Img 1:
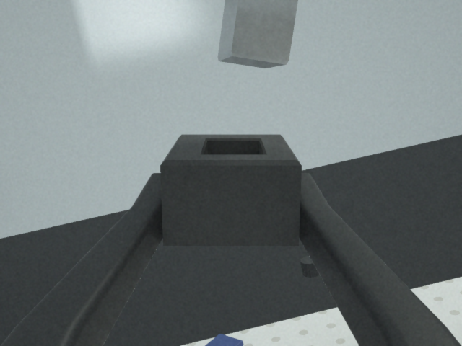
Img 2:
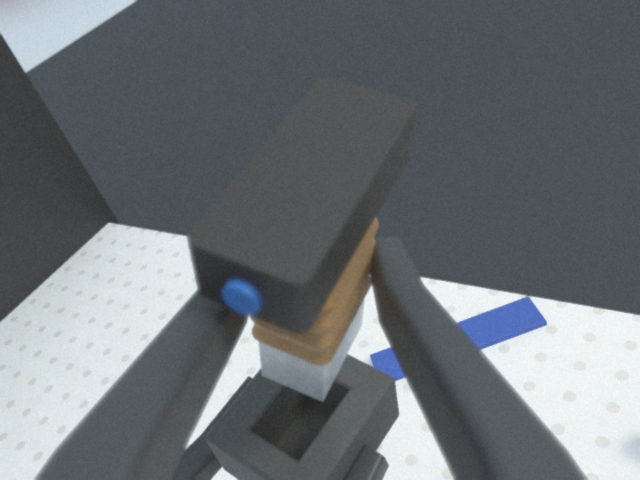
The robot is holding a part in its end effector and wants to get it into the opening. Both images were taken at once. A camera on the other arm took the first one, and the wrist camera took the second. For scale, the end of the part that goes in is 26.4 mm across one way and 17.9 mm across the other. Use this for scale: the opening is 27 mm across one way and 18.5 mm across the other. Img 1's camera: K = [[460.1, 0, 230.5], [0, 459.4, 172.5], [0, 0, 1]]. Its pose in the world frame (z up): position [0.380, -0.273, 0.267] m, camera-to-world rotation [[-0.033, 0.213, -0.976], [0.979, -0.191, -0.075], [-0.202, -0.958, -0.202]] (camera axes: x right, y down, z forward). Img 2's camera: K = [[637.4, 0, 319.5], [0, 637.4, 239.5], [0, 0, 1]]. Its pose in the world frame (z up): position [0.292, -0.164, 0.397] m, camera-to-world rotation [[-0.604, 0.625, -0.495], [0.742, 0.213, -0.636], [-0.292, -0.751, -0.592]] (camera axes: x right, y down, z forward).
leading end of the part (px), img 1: x=250, y=62
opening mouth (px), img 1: x=233, y=145
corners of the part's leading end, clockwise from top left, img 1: x=218, y=61, x=231, y=56, x=286, y=64, x=265, y=68
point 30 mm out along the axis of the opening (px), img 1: x=233, y=51
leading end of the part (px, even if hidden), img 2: x=313, y=352
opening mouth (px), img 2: x=300, y=408
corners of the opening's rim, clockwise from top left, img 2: x=302, y=362, x=349, y=388, x=297, y=460, x=249, y=429
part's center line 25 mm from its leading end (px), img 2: x=313, y=297
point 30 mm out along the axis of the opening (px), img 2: x=280, y=355
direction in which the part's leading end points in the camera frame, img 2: [-0.01, 0.68, 0.74]
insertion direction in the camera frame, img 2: [0.15, 0.67, 0.72]
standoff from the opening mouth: 26.4 mm
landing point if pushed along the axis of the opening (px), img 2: x=327, y=399
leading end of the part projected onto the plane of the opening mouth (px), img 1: x=249, y=142

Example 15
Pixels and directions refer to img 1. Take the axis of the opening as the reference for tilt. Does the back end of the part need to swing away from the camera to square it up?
No

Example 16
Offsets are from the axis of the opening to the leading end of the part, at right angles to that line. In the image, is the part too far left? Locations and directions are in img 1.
No

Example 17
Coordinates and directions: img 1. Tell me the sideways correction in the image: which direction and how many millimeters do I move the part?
Left, 5.3 mm

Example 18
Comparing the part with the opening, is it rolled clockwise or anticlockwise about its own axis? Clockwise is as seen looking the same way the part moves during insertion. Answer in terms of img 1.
anticlockwise

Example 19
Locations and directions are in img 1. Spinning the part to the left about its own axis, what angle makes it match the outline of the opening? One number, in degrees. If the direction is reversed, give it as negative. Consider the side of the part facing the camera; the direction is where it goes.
10.3

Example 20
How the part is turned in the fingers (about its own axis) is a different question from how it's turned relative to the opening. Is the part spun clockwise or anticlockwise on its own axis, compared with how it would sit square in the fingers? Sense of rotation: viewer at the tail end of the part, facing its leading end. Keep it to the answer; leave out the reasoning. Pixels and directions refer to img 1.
clockwise

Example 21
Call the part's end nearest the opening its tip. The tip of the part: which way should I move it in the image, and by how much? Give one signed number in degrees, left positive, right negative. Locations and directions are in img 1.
-7.7°

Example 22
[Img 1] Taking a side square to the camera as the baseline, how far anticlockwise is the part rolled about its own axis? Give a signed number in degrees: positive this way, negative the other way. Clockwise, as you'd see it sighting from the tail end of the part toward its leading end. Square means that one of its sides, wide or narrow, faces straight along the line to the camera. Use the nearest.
12.3

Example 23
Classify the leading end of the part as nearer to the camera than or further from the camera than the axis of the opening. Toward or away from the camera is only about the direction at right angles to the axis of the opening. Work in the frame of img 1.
further

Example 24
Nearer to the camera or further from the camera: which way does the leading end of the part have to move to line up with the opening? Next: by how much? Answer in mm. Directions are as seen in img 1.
7.0 mm nearer
